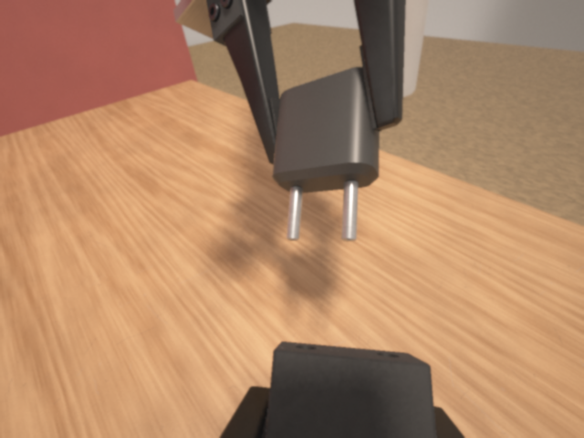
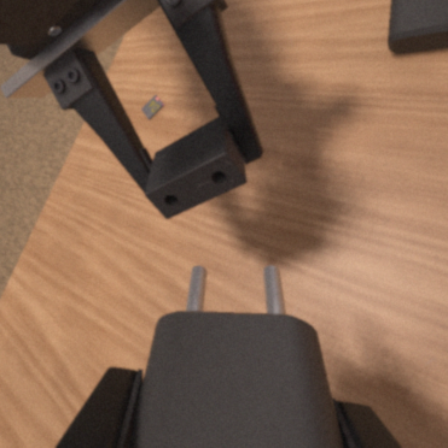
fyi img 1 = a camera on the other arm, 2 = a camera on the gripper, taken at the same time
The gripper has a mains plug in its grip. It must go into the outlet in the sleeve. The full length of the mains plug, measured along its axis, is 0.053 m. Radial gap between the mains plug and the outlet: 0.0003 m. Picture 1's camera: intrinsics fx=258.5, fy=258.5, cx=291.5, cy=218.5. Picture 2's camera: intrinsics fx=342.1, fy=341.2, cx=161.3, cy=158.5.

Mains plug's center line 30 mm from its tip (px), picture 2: (233, 386)
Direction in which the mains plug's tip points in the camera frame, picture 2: [0.19, -0.47, 0.86]
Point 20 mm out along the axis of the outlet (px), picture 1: (346, 266)
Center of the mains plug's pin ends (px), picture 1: (319, 240)

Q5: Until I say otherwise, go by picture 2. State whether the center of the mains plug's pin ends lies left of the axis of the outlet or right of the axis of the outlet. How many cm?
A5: Right, 1.2 cm

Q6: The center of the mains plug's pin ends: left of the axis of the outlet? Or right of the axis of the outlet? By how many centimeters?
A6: Right, 1.2 cm
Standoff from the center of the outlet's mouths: 2.9 cm
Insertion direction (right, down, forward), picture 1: [-0.07, 0.95, -0.30]
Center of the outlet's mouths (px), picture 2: (194, 189)

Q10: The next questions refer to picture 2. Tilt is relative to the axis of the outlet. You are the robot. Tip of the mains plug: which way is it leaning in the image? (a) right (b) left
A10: a

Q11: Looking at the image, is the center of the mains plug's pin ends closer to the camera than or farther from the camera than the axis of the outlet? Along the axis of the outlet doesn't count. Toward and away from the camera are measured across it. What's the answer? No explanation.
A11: Farther

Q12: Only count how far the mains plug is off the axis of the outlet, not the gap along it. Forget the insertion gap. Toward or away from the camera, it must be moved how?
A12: Toward the camera
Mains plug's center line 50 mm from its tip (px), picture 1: (327, 98)
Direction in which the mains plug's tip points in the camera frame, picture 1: [-0.08, 0.98, -0.20]

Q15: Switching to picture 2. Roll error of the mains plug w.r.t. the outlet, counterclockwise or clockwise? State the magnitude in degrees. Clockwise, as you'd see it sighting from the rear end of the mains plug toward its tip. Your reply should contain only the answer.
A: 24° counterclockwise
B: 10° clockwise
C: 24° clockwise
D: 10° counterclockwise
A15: C

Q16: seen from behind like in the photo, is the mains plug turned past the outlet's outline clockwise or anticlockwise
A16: clockwise
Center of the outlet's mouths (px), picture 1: (346, 351)
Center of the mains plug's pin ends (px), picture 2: (234, 270)

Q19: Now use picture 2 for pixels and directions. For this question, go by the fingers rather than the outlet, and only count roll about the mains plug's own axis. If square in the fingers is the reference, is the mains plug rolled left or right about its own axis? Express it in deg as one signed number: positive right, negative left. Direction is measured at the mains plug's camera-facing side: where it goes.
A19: -11
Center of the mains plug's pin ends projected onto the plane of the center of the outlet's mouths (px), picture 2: (229, 201)
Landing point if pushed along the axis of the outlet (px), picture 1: (314, 342)
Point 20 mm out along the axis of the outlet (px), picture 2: (191, 232)

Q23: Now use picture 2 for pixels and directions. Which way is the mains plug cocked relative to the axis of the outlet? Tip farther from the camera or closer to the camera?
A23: Farther

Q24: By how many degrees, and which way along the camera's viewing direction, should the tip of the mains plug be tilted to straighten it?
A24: 5° toward the camera
